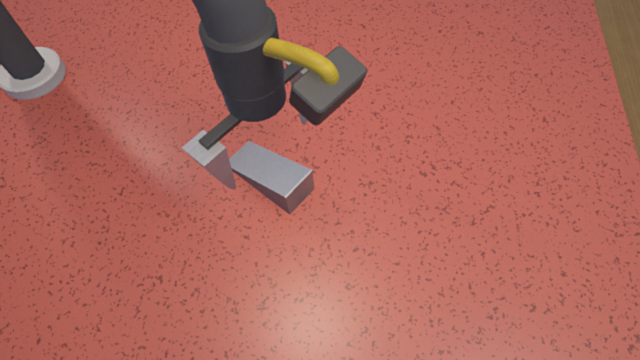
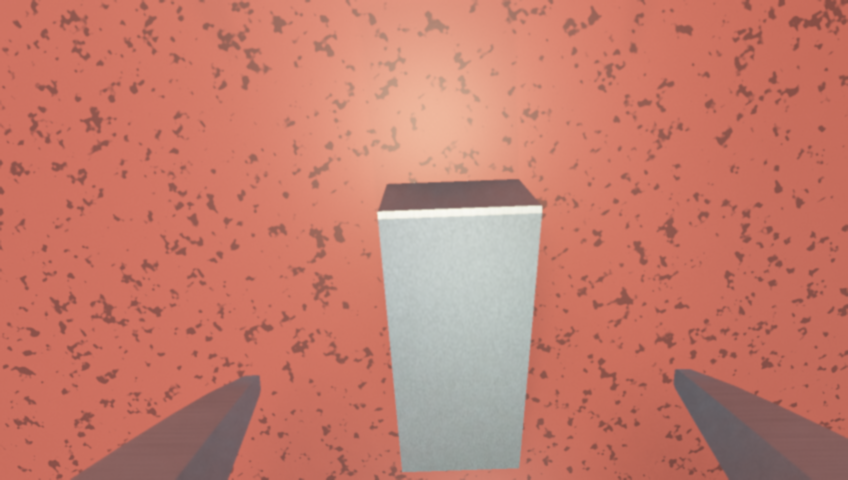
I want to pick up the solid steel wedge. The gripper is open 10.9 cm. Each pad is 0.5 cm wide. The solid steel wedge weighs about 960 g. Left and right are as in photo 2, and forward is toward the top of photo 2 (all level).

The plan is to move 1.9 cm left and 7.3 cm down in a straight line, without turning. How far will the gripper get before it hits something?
About 6.7 cm
